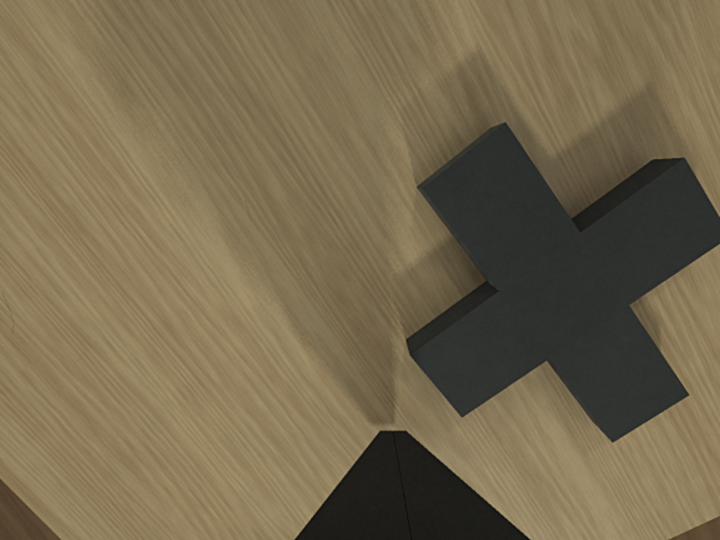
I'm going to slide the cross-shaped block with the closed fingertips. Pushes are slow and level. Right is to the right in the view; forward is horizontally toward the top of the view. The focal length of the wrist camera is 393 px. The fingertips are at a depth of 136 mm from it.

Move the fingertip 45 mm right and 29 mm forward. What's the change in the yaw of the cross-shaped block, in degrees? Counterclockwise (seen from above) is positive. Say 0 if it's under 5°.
17
